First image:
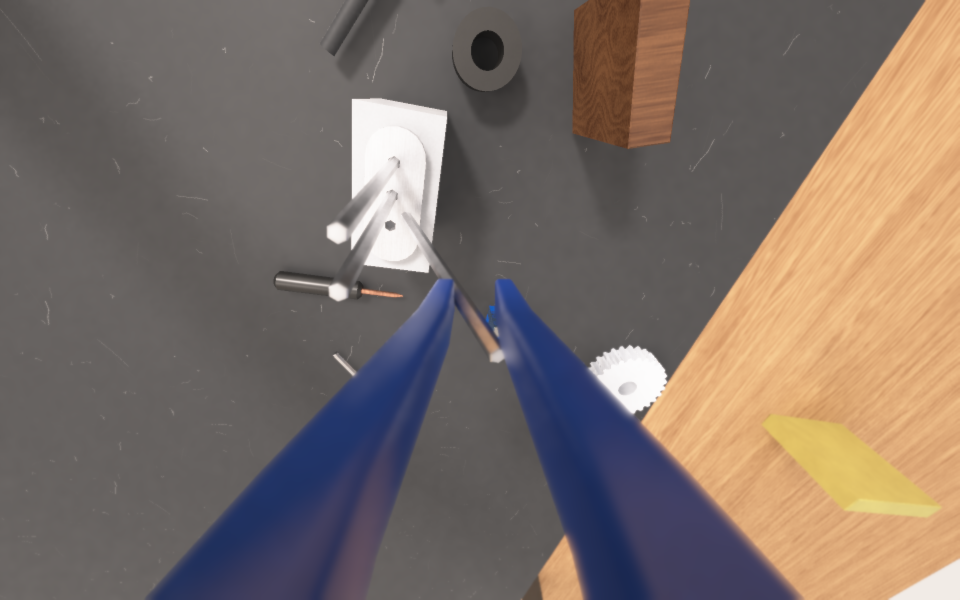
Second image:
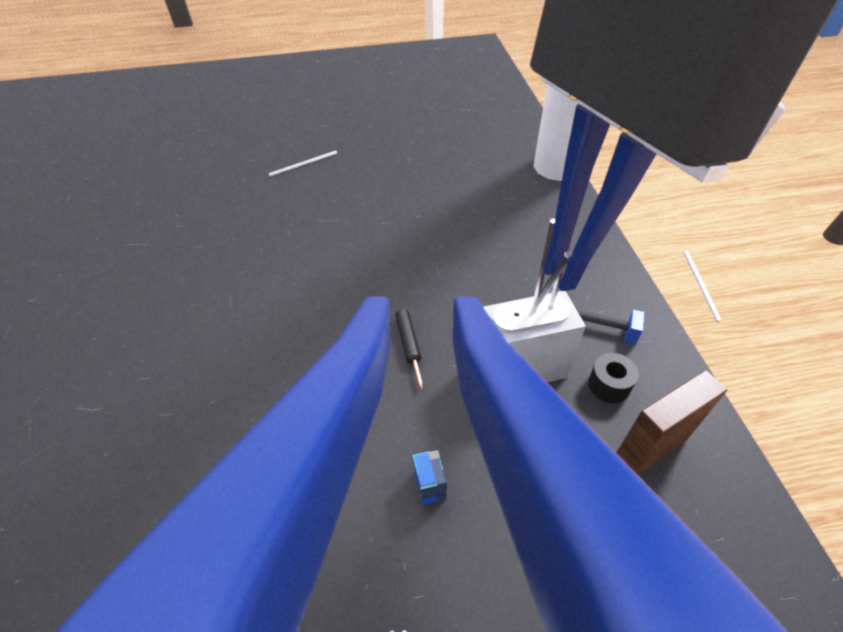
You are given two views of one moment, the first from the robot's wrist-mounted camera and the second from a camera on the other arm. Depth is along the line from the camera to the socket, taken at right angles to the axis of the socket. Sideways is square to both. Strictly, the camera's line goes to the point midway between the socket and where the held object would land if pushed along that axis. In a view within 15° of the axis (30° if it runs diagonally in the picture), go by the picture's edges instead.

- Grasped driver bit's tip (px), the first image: (405, 215)
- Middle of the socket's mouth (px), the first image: (390, 225)
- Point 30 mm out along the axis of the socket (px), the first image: (377, 255)
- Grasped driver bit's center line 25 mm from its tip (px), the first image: (423, 242)
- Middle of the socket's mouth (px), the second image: (516, 314)
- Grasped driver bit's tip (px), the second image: (530, 314)
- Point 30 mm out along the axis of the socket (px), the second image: (522, 283)
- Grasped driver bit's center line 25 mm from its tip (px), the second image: (540, 298)
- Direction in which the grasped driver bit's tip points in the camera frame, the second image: [-0.03, 0.37, 0.93]
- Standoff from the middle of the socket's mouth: 0.54 cm
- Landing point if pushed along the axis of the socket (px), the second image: (529, 319)
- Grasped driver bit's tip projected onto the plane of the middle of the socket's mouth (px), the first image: (407, 211)
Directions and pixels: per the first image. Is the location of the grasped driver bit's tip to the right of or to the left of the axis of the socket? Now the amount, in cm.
0.40 cm right
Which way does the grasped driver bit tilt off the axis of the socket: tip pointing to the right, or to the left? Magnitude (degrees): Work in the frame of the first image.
18 deg left
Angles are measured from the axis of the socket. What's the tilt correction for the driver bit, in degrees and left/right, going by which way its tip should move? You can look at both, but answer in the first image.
18° right
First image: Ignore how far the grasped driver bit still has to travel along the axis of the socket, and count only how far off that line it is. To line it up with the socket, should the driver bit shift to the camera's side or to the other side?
the other side
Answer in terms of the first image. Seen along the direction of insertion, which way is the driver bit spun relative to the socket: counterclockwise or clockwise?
It's spun counterclockwise.
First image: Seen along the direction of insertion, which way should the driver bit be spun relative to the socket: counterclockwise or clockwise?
It should be spun clockwise.
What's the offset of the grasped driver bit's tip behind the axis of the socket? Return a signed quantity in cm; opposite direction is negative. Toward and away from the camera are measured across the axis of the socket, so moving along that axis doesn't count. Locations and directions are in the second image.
-0.21
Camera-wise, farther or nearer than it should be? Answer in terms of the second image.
Nearer
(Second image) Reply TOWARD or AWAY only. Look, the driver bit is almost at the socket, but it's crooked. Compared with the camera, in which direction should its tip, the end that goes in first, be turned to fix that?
TOWARD
